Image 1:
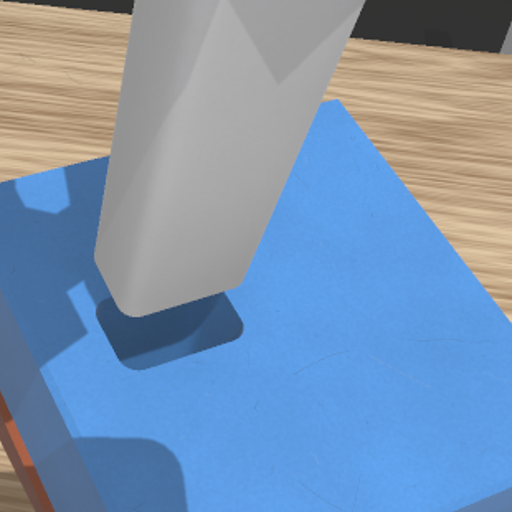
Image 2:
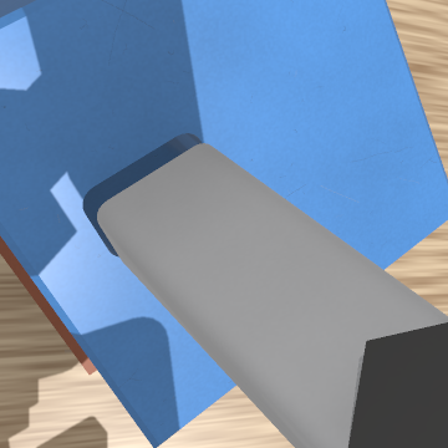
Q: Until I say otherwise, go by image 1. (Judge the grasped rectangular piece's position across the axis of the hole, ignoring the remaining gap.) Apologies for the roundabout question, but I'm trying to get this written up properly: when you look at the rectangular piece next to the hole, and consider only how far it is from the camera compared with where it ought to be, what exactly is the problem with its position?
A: It's too far from the camera
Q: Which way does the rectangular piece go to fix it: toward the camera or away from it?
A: Toward the camera, 2 mm.
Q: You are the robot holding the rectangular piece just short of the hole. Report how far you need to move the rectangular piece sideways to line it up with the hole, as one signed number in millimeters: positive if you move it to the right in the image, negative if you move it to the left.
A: +2 mm
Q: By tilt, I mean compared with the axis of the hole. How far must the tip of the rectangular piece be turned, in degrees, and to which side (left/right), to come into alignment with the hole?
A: 2 degrees, right
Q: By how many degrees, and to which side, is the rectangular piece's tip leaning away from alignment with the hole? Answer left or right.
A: 2 degrees, left
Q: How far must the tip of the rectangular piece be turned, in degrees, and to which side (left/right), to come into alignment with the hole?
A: 2 degrees, right
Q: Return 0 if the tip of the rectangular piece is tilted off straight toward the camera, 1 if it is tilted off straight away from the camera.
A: 1
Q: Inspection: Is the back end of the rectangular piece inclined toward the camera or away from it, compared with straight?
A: The back end is inclined 3° toward the camera.
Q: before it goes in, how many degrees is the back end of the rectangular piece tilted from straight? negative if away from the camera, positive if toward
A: +3°
